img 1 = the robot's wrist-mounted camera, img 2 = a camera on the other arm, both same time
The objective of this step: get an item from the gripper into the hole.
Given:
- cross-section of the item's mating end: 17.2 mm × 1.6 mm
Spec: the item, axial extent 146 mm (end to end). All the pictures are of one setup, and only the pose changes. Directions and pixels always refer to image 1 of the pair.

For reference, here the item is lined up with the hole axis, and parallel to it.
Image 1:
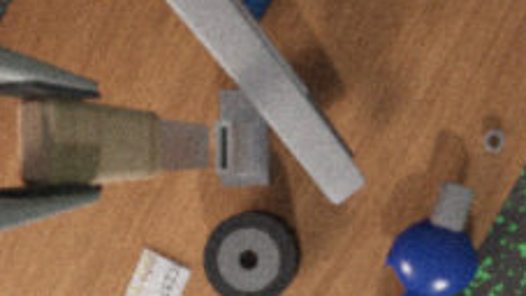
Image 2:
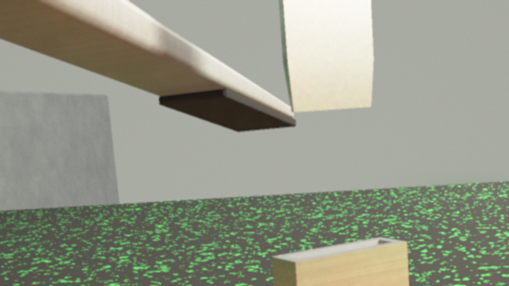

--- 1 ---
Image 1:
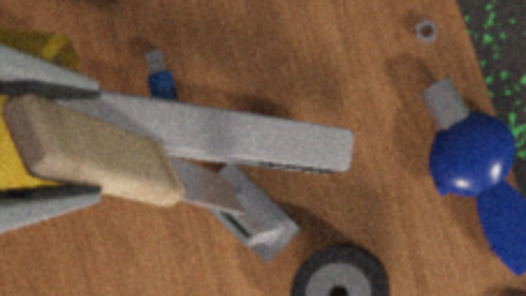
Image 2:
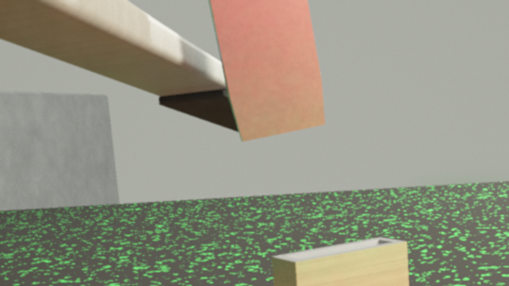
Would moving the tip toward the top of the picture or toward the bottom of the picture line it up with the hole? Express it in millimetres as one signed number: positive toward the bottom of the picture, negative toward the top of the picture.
+11

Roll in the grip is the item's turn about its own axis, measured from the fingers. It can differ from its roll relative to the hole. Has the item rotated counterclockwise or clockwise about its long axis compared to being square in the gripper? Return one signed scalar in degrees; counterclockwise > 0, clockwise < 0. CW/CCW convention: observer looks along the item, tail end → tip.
+31.5

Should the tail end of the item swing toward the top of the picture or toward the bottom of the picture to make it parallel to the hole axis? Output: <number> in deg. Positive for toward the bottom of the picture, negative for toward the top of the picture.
+6.0

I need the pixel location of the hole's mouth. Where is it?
(232, 221)

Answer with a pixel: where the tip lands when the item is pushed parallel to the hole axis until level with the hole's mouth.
(248, 195)
